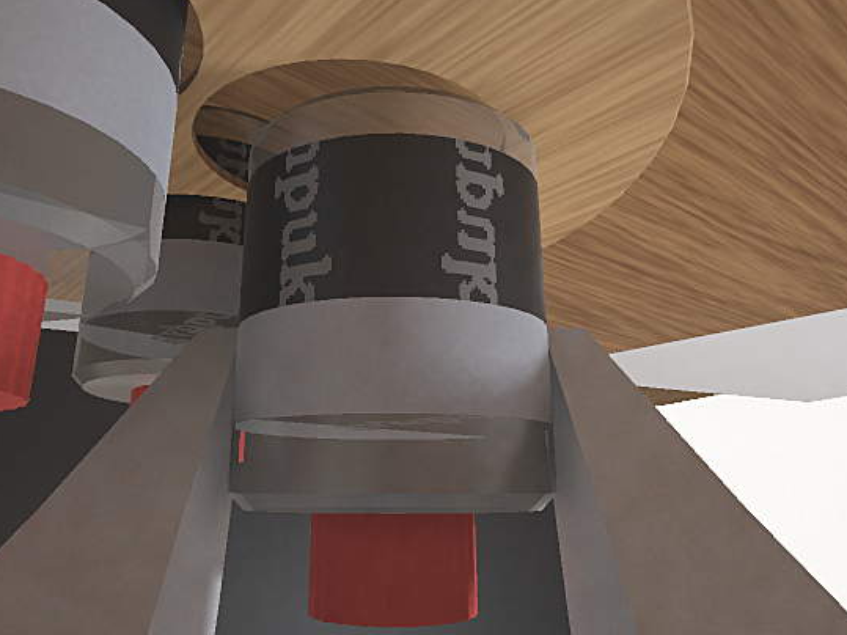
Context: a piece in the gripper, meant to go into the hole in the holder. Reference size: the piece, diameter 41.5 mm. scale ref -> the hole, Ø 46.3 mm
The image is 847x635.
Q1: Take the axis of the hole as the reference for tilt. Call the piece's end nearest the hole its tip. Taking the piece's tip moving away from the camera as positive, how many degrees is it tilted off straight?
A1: -3°
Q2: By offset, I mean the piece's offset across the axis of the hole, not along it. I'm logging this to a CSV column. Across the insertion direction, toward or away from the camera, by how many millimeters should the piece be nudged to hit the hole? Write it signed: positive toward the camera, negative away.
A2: -2
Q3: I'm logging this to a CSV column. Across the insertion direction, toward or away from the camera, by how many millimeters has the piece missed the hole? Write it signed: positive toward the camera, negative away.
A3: 2
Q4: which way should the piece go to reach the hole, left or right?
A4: left
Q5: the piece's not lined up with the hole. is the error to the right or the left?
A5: to the right
